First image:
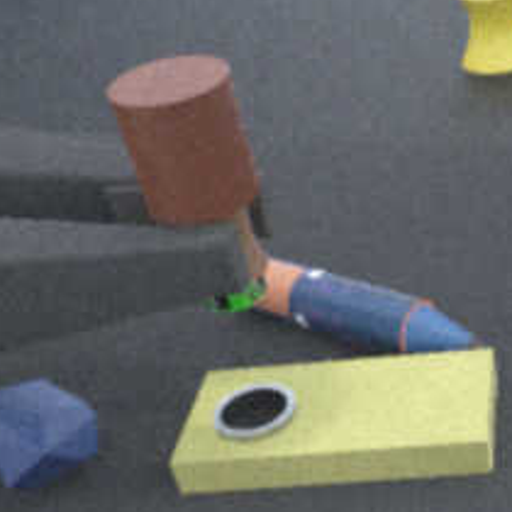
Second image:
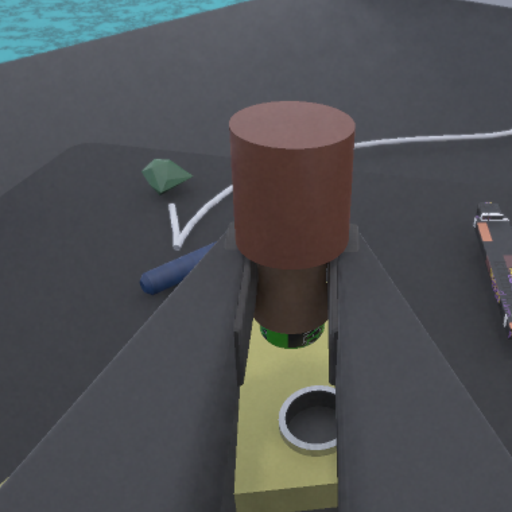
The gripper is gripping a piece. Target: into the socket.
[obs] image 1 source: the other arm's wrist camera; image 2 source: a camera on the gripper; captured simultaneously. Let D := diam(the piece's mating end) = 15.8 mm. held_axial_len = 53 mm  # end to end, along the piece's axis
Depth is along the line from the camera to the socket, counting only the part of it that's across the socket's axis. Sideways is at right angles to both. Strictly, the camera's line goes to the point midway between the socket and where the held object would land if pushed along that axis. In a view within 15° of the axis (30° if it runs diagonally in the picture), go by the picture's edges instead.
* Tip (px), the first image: (234, 293)
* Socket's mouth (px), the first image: (254, 408)
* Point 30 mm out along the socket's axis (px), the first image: (220, 308)
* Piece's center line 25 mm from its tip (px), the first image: (205, 200)
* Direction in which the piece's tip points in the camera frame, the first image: [0.10, 0.77, 0.63]
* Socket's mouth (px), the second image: (317, 415)
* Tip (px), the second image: (292, 327)
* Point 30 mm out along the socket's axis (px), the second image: (315, 332)
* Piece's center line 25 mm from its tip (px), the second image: (292, 241)
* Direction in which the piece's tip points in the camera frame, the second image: [-0.06, 0.87, 0.49]
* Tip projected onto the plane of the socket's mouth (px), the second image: (296, 411)
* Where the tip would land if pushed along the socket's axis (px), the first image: (267, 394)
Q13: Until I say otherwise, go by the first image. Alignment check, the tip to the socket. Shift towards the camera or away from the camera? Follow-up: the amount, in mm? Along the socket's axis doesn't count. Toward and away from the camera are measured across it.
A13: Towards, 4.3 mm
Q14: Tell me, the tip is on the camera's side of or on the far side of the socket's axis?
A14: Far side
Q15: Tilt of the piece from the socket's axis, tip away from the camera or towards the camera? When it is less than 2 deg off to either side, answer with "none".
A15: Away
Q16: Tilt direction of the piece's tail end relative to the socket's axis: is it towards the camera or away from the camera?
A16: Towards
